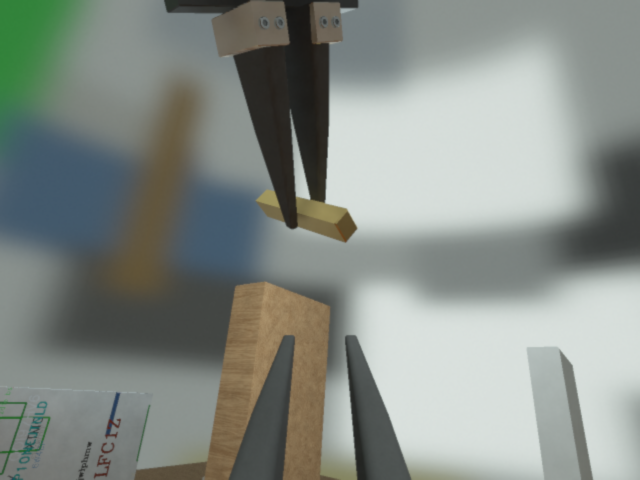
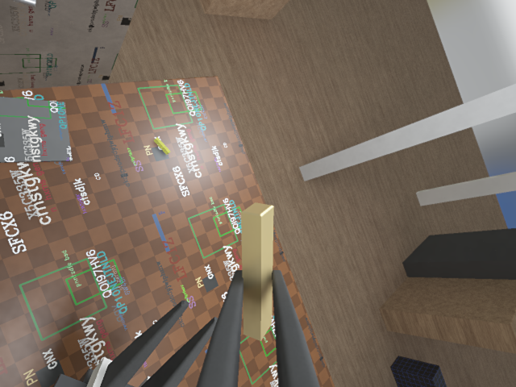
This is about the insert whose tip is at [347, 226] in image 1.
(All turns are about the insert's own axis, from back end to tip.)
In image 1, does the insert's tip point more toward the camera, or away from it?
Toward
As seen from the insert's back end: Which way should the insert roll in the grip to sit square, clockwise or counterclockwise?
Counterclockwise
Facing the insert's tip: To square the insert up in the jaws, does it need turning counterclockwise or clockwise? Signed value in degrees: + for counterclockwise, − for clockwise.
-26
